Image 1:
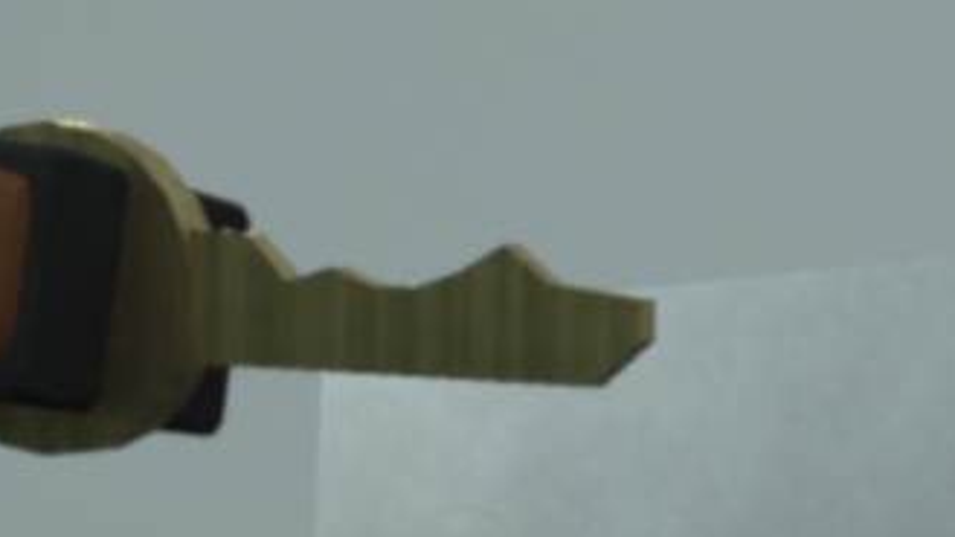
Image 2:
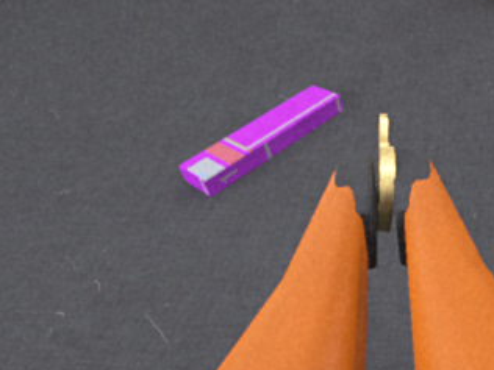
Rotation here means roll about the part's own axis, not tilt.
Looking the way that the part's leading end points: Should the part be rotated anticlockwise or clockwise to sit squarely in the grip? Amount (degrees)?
Anticlockwise, 8.6°
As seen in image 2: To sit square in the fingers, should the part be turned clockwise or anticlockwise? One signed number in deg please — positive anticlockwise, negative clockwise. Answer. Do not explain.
8.6
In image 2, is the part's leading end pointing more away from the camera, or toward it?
Away
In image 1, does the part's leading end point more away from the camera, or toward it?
Toward
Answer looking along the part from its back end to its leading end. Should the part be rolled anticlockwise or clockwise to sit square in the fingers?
Anticlockwise
